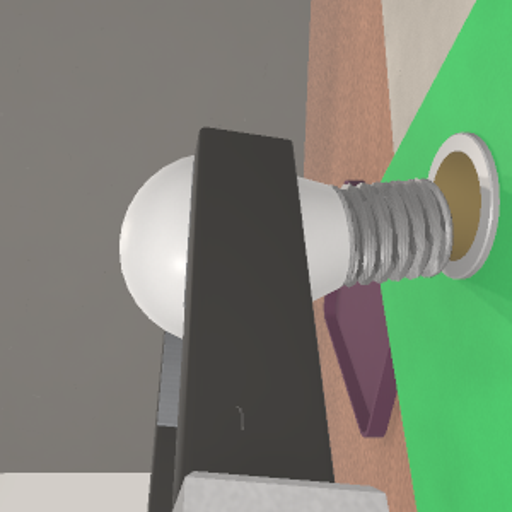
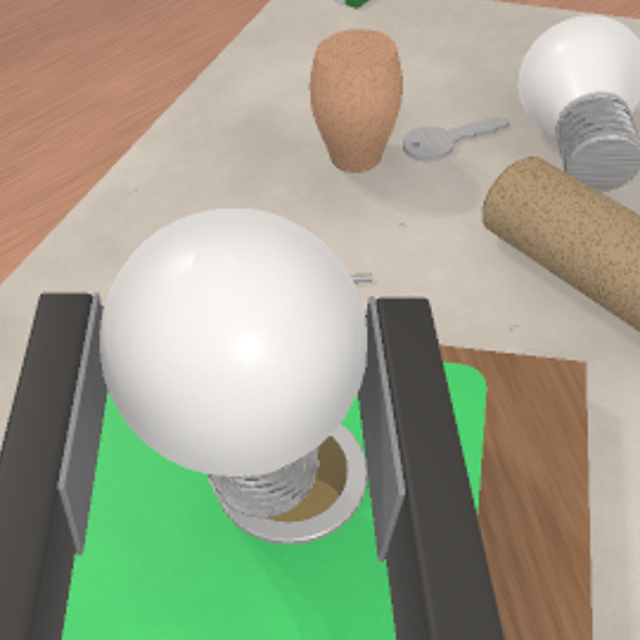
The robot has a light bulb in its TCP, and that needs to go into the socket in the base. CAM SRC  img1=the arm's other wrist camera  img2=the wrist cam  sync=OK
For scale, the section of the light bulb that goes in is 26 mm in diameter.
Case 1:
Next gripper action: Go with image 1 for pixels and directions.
Swing the light bulb's tail end 6° up in the image and 5° farther from the camera, pivoting on its leading end. Shift the light bulb 5.4 mm up in the image and 2.6 mm closer to the camera. Then slide it straight in.
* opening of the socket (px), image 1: [453, 206]
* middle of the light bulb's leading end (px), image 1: [427, 227]
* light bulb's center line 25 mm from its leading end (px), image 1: [333, 236]
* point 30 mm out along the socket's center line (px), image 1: [334, 204]
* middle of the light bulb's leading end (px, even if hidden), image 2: [263, 466]
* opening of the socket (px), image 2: [289, 469]
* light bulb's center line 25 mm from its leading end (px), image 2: [251, 418]
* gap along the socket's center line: 5.1 mm
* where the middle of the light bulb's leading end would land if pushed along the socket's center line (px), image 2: [265, 477]
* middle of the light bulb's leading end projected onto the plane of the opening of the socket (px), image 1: [447, 227]
